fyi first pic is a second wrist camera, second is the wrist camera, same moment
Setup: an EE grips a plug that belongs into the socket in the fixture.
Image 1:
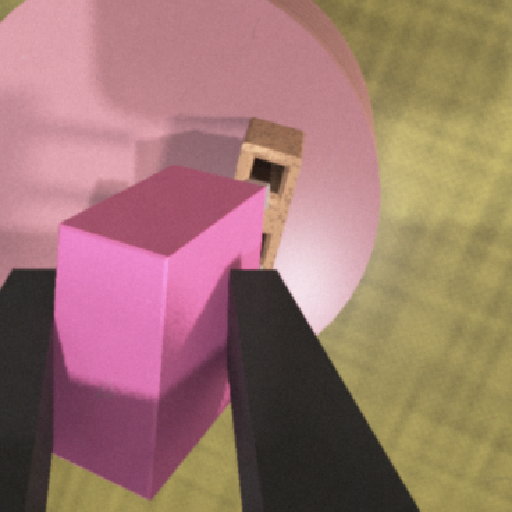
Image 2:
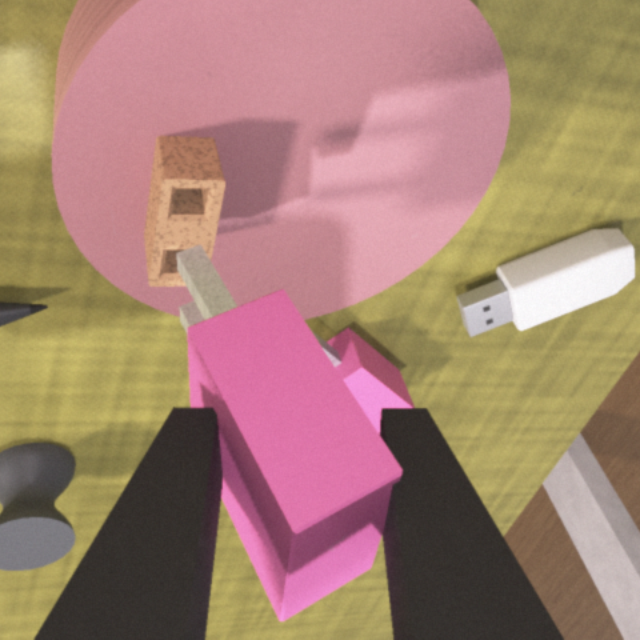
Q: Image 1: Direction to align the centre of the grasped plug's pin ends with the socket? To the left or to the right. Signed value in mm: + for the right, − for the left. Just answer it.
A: -0.3
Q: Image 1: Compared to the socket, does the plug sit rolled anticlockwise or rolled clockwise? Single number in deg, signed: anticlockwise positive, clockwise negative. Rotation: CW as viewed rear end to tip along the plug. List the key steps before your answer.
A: Across its tip, its midline runs from [242, 229] to [265, 236]
Matched to the socket, that would run from [243, 227] to [265, 238]
So it's rolled about 10° anticlockwise
=> 10
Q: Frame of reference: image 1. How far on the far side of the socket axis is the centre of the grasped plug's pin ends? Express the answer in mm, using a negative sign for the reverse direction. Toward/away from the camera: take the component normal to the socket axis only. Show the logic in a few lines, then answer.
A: Image 1: tip at [254, 233], socket at [256, 211]
Image 2: tip at [190, 284], socket at [185, 235]
Let g be the gap along the axis, d the offset away from image 1's camera, and s the offset to the right in image 1
s ≈ 0.3 mm
In image 1 it looks 3.0 mm out along the axis: 0.46 g + 0.89 d = 3.0
In image 2 it looks 7.0 mm out along the axis: 0.66 g - 0.73 d - 0.15 s = 7.0
Solving: g = 9.2 mm, d = -1.4 mm
=> -1.4
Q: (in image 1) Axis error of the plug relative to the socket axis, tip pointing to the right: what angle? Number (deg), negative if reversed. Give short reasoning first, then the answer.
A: Tip at [254, 233]
30 mm back along its center line: [155, 315]
If it were straight, that would be at [226, 364]
The difference has a component of 80.5 px to the left
At about 9.05 px/mm, that's 80.5 / 9.05 = 8.9 mm
Its rear end leans asin(8.9 / 30) = 17° that way, so its tip points to the right
=> 17
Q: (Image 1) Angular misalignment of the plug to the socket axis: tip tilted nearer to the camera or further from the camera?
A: further
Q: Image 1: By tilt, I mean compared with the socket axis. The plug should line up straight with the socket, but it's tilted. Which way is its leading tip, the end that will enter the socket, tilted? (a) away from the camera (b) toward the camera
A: a
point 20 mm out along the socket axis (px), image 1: [241, 280]
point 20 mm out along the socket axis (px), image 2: [202, 335]
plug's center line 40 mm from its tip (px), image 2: [332, 542]
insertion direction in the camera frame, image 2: [-0.22, -0.55, 0.81]
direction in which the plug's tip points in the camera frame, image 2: [-0.49, -0.59, 0.65]
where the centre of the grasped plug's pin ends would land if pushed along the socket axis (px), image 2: [183, 241]
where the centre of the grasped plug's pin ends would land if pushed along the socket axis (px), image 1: [260, 204]
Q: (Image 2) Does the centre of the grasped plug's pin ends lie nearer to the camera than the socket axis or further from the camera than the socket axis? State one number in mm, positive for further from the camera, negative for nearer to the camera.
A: 1.2
